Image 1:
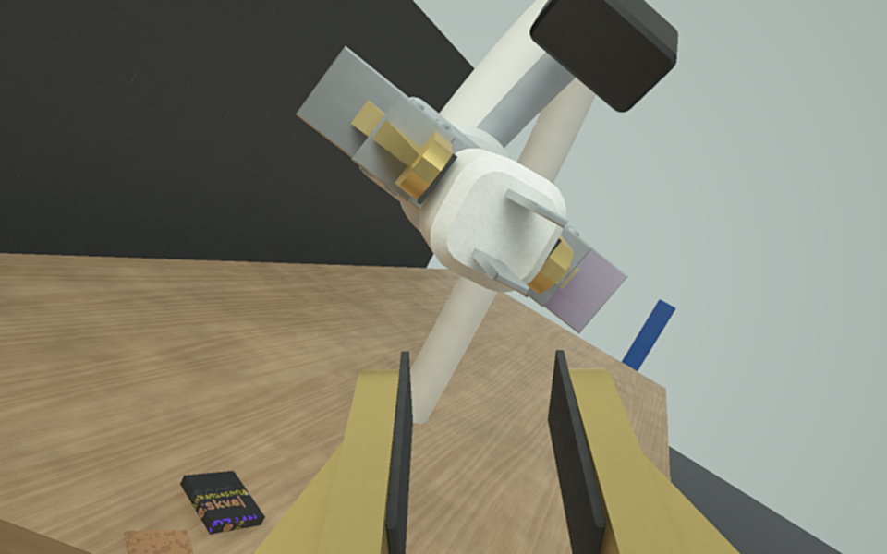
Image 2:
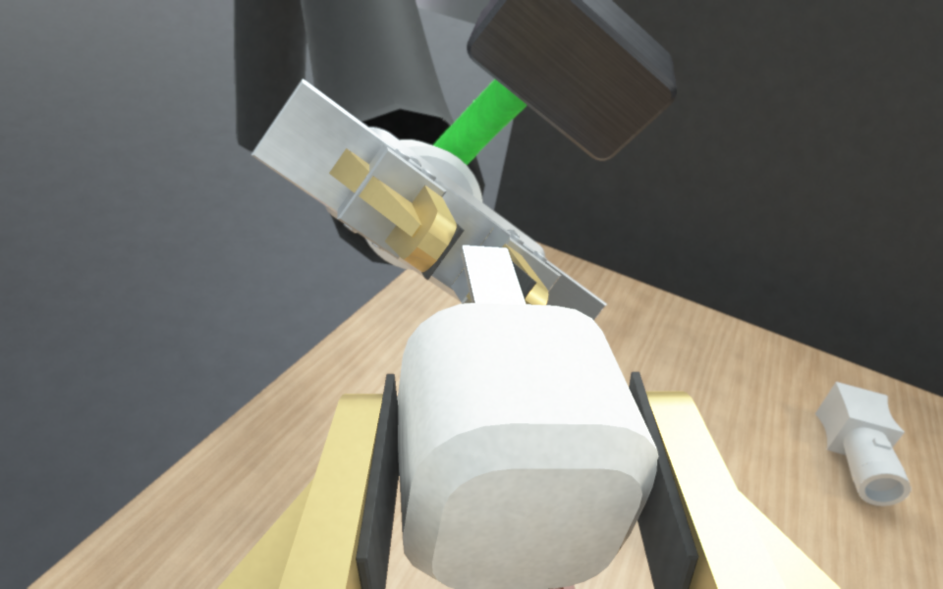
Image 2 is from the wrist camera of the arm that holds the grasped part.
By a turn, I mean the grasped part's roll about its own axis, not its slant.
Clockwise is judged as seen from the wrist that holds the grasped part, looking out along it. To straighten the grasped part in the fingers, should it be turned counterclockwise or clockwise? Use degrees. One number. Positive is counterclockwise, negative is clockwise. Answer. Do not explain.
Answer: 10

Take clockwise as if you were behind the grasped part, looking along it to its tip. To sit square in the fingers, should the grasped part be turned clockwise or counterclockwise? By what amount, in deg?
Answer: counterclockwise, 10°

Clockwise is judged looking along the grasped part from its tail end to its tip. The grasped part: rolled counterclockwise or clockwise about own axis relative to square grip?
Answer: clockwise
